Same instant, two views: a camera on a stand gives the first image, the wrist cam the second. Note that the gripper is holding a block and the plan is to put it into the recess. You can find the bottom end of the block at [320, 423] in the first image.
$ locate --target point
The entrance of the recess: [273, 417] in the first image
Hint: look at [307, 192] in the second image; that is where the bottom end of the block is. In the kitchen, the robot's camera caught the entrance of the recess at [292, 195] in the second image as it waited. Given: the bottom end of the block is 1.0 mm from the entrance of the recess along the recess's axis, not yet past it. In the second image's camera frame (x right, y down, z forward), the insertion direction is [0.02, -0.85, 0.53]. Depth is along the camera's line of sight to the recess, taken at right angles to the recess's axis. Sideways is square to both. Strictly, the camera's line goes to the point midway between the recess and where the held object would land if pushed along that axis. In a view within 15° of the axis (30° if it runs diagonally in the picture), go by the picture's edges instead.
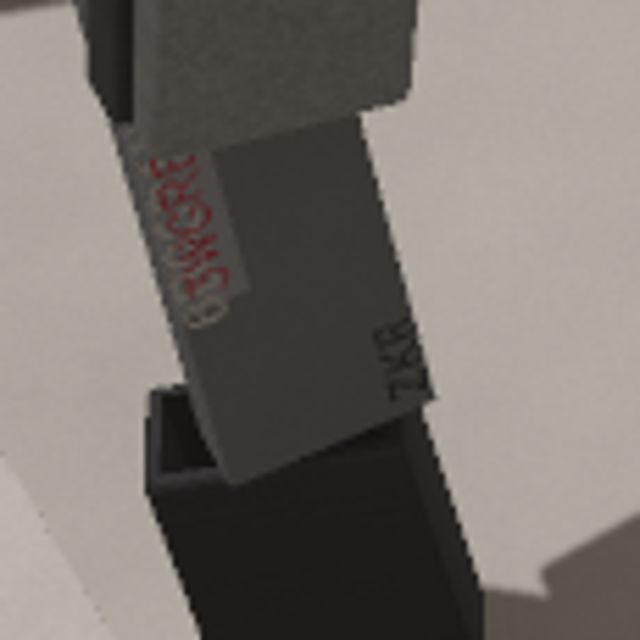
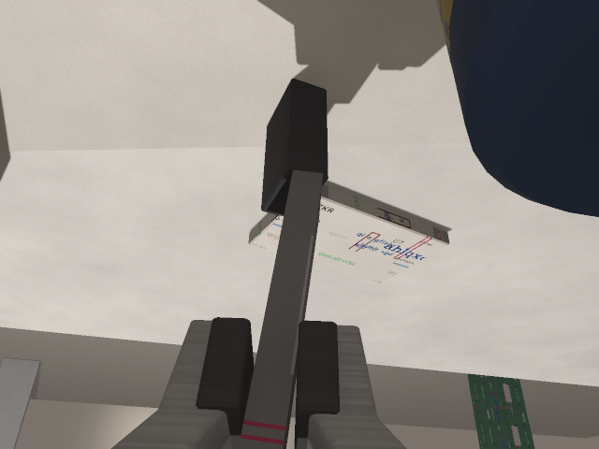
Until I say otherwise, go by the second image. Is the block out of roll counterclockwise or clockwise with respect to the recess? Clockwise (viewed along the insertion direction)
counterclockwise

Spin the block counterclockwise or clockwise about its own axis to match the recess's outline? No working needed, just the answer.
clockwise

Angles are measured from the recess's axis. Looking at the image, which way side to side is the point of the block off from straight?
Right

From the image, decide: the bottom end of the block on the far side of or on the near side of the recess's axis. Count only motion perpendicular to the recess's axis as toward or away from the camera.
near side

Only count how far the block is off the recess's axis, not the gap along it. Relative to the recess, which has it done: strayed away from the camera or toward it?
toward

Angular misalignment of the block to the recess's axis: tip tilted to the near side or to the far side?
far side

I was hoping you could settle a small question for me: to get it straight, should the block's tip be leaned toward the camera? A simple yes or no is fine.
Yes

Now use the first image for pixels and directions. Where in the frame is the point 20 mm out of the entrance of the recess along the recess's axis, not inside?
[217, 259]

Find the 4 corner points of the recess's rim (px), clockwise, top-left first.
[161, 396], [387, 360], [386, 438], [159, 475]

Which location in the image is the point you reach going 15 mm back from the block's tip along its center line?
[281, 286]

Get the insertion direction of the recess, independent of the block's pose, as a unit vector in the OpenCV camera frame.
[0.11, 0.74, 0.66]

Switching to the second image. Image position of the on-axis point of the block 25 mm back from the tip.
[293, 277]

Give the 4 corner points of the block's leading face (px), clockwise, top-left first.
[296, 170], [320, 172], [317, 213], [295, 210]

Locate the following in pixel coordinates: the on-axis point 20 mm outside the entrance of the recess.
[291, 263]

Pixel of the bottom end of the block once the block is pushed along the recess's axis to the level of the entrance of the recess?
[307, 189]

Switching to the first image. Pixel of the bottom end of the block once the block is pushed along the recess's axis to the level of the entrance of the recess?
[323, 431]

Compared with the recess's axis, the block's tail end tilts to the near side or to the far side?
far side

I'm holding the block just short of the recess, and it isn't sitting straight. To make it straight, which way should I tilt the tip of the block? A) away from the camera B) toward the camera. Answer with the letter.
A
